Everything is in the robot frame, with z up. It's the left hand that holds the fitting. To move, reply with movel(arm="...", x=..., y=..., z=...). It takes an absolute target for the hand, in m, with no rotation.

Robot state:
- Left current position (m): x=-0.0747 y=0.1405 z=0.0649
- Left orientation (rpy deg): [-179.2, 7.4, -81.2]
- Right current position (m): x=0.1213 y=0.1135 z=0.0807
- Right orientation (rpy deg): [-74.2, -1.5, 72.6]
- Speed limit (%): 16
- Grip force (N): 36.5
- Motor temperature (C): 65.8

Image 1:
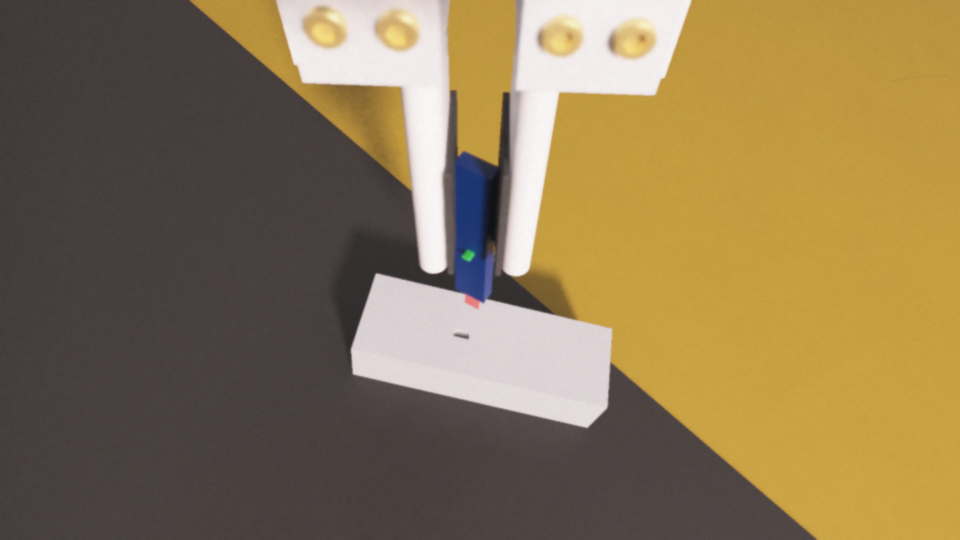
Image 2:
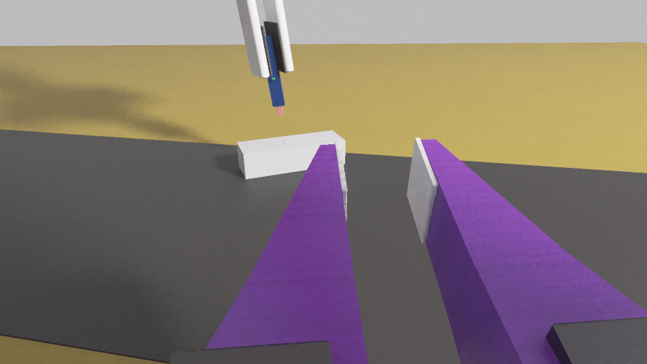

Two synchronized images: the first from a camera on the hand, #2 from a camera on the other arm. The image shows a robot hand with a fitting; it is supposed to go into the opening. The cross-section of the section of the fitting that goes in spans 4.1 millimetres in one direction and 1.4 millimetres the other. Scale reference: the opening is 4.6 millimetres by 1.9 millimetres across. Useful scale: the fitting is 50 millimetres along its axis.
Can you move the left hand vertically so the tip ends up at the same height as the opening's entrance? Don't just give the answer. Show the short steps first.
Now at x=-0.0747 y=0.1405 z=0.0649
Move by x=0.0000 y=0.0000 z=-0.0199
x: -0.0747 + 0.0000 = -0.0747
y: 0.1405 + 0.0000 = 0.1405
z: 0.0649 - 0.0199 = 0.0450
=> movel(arm="left", x=-0.0747, y=0.1405, z=0.0450)
